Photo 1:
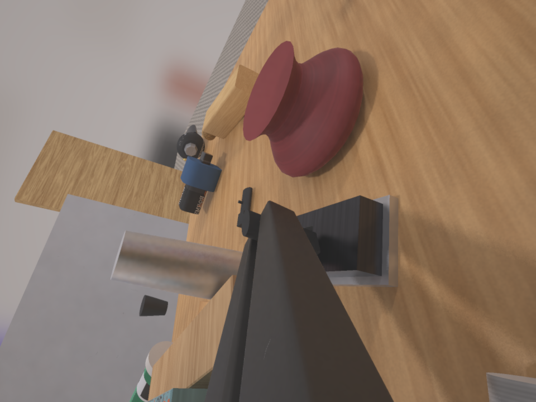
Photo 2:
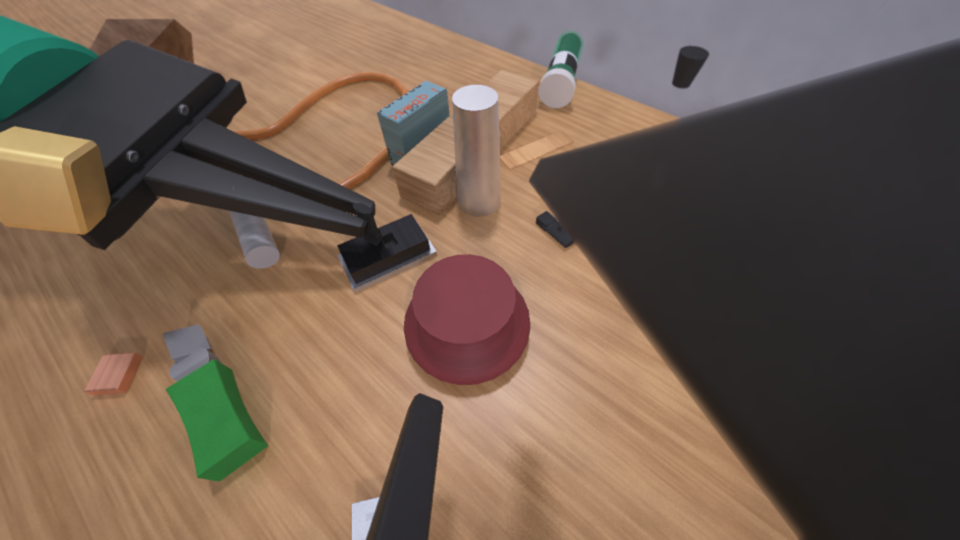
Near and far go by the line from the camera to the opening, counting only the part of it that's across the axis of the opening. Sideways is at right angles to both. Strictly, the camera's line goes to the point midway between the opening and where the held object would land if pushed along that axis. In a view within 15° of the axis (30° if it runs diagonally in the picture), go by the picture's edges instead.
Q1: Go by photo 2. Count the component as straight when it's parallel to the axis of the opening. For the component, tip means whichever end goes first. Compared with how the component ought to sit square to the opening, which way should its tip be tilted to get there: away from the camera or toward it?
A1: Toward it

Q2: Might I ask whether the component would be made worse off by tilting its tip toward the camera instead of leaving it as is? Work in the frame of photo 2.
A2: No

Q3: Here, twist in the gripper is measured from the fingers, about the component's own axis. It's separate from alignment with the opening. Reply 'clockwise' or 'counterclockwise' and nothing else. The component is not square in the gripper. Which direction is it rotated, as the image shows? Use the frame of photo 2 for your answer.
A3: clockwise

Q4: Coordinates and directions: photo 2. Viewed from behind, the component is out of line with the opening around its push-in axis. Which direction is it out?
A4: Counterclockwise

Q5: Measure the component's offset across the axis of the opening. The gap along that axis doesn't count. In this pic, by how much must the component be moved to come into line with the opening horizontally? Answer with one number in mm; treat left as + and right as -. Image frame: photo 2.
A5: -7.6 mm
